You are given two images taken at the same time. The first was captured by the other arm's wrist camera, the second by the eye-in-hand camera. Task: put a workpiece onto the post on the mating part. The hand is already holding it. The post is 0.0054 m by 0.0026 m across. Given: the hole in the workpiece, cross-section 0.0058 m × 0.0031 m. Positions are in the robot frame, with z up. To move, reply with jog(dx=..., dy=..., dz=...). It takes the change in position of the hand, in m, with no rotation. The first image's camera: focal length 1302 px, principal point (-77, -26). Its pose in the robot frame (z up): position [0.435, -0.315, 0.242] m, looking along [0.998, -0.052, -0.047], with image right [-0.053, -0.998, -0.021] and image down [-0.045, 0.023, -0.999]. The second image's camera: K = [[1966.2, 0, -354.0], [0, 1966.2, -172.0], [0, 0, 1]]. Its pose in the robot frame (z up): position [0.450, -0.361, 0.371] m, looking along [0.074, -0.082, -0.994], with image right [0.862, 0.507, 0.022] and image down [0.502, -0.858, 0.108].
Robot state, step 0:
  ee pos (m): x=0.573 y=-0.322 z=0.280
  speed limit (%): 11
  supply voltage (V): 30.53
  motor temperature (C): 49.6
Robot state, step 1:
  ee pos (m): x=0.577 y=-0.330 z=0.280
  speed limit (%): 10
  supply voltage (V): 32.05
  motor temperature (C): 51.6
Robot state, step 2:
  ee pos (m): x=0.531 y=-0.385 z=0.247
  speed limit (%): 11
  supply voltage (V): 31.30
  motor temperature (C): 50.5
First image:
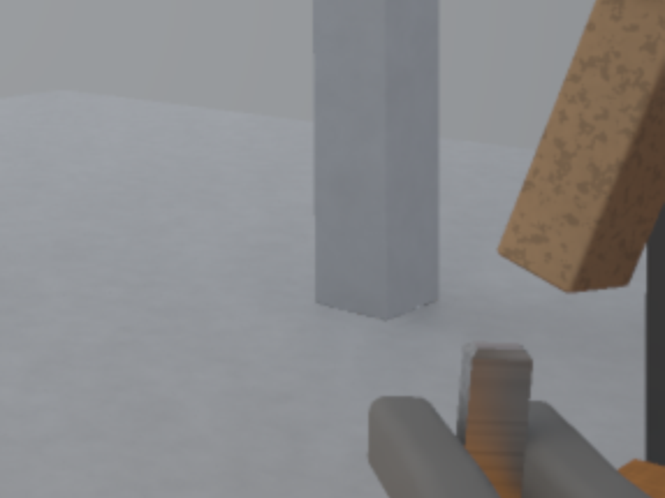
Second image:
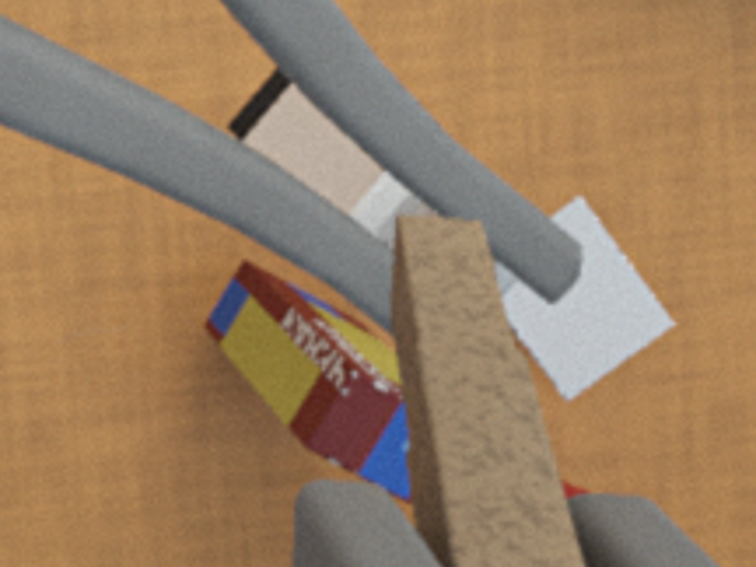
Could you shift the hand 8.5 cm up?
jog(dx=0.000, dy=0.000, dz=0.085)
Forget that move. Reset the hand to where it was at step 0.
jog(dx=0.042, dy=0.063, dz=0.033)
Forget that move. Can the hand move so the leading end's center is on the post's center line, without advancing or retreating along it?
jog(dx=0.009, dy=0.000, dz=0.001)
